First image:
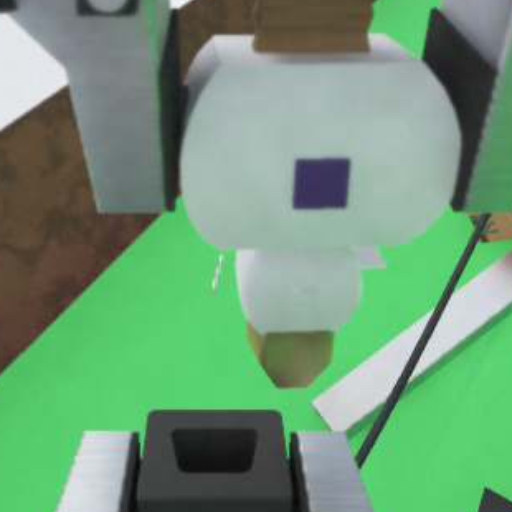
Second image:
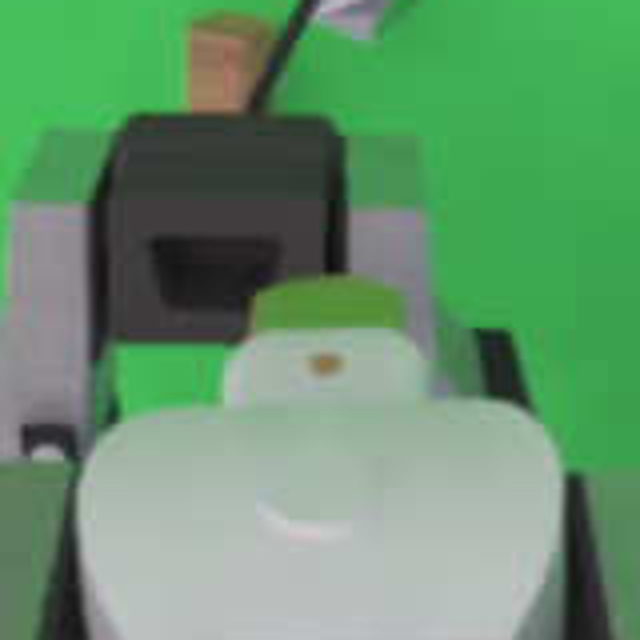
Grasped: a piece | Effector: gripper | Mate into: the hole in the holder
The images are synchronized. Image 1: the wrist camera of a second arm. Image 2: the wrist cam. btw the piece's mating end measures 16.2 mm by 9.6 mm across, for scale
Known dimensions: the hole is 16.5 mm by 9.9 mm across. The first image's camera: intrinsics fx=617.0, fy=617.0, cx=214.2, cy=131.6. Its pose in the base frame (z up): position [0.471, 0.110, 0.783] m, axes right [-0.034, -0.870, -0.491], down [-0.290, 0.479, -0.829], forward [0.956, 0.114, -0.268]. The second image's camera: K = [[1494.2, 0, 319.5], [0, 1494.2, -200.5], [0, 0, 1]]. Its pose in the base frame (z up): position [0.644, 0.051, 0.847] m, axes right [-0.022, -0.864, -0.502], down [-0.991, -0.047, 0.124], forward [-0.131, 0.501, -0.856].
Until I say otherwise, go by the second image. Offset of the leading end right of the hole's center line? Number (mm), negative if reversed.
+14

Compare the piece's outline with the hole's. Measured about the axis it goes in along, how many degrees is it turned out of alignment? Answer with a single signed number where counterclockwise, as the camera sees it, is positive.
+3 degrees

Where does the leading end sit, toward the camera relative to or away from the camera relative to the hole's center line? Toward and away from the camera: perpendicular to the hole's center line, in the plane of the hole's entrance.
toward

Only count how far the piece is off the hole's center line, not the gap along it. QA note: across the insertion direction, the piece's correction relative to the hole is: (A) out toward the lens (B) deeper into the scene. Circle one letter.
B

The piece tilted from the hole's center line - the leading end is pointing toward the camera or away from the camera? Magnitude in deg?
1° toward
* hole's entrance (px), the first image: (214, 449)
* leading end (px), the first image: (290, 378)
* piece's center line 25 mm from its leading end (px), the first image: (297, 262)
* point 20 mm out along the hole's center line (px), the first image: (214, 361)
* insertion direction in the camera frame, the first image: [0.00, 0.94, 0.34]
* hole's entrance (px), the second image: (215, 273)
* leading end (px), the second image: (329, 295)
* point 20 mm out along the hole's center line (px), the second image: (200, 364)
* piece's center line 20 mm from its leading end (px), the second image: (328, 401)
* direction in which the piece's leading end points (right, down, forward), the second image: [0.01, -0.21, 0.98]
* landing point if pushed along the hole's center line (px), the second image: (330, 243)
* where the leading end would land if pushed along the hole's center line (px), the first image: (287, 431)
